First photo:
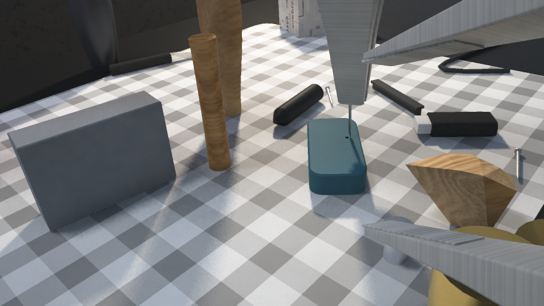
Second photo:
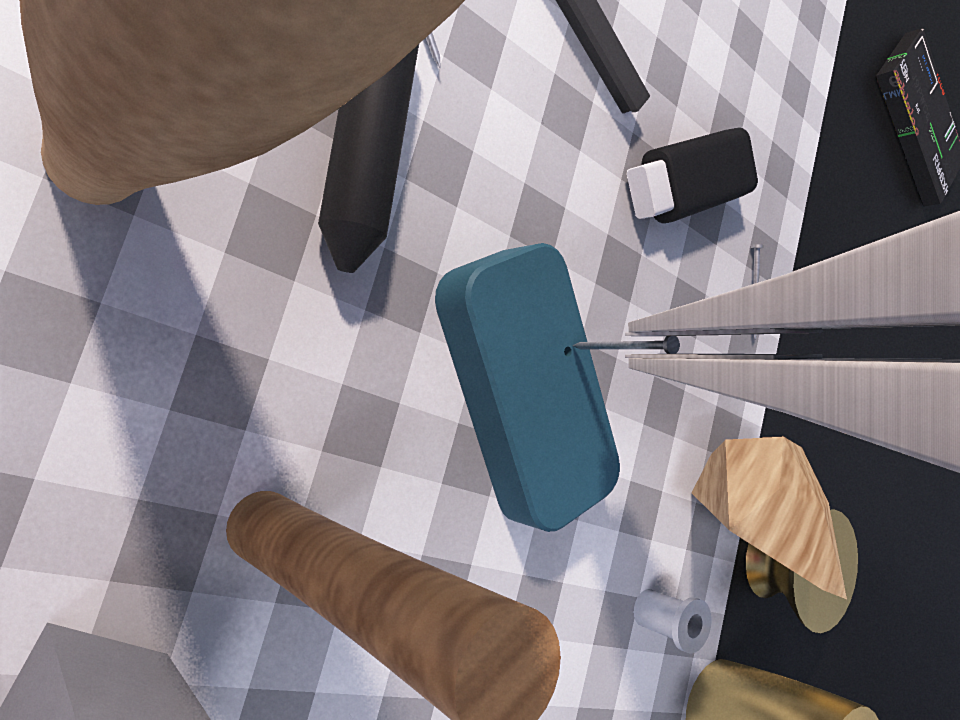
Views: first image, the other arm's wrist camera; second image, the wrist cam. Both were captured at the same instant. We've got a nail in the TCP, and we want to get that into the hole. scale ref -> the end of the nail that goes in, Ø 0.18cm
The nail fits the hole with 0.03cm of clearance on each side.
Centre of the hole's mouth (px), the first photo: (347, 137)
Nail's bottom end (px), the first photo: (350, 136)
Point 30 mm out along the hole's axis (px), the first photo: (348, 92)
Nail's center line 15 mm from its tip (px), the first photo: (350, 114)
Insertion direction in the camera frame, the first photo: [0.06, 0.85, 0.52]
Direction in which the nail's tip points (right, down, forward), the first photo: [0.09, 0.86, 0.50]
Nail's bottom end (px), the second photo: (573, 345)
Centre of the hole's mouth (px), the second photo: (567, 351)
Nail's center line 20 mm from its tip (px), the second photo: (632, 345)
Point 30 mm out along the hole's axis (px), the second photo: (665, 352)
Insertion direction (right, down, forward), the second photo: [-0.59, -0.01, 0.81]
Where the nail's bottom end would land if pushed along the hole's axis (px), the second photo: (572, 345)
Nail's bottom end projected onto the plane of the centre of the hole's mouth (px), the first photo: (350, 136)
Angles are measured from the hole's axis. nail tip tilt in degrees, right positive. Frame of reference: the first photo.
2
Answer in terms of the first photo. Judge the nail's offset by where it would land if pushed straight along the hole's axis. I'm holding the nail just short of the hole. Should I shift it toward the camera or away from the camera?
I should shift it toward the camera.
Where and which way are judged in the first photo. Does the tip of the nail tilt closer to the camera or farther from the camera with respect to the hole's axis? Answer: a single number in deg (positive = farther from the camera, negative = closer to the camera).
-1
